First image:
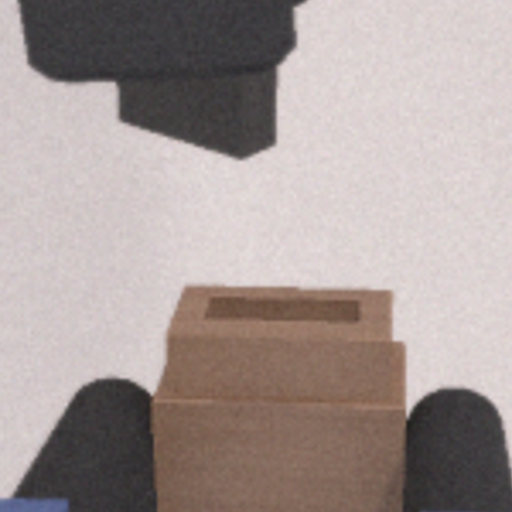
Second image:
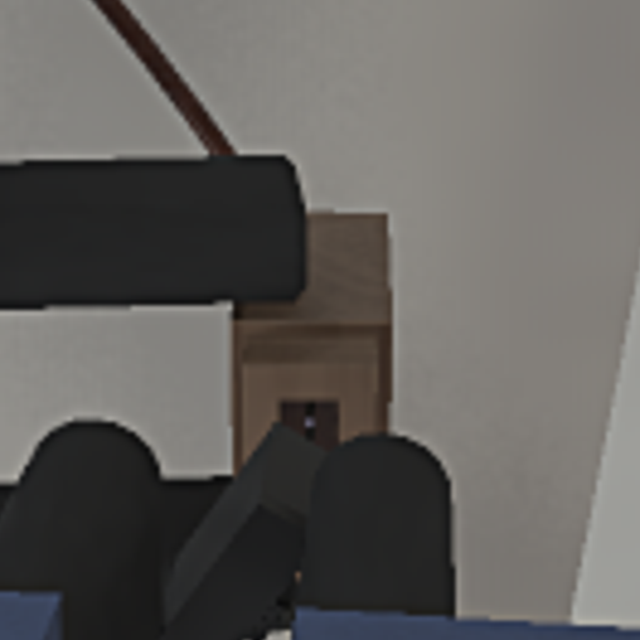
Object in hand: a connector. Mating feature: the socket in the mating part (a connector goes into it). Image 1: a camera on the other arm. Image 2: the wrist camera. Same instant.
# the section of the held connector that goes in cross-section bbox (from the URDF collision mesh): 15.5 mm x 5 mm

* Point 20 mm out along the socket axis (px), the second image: [303, 588]
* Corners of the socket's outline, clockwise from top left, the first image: [210, 296], [360, 300], [359, 322], [203, 318]
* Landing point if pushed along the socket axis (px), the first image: [203, 324]
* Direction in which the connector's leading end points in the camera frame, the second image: [0.13, -0.40, 0.91]
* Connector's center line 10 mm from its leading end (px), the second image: [237, 568]
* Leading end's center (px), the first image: [195, 135]
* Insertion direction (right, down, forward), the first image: [0.00, 0.91, 0.41]
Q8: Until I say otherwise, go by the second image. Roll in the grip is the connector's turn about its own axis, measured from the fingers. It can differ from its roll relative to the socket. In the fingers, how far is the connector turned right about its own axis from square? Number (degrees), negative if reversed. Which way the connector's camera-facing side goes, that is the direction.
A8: 31
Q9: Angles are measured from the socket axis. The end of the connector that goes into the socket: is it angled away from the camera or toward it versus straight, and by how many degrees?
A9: Toward the camera, 2°
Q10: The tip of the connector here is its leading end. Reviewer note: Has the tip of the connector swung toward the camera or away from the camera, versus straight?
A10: The tip has swung 2° toward the camera.
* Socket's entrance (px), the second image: [309, 478]
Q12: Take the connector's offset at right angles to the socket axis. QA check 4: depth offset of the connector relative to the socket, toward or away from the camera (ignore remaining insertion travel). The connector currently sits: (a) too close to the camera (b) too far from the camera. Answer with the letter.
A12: a
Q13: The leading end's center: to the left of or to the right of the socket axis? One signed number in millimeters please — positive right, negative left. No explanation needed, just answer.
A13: -5
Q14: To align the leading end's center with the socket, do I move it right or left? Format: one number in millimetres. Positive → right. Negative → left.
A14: 5
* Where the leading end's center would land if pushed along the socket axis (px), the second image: [263, 402]
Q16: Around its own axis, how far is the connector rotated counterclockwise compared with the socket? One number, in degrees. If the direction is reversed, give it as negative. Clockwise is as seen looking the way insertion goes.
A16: -33
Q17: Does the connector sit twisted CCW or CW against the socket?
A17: It sits twisted 33° CW.
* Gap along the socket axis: 20 mm
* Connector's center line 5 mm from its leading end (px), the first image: [195, 84]
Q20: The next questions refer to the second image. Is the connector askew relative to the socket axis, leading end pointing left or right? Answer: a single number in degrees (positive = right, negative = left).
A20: 3
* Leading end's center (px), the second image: [252, 503]
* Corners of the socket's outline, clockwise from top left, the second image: [279, 400], [339, 400], [338, 554], [280, 553]
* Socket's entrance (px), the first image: [283, 309]
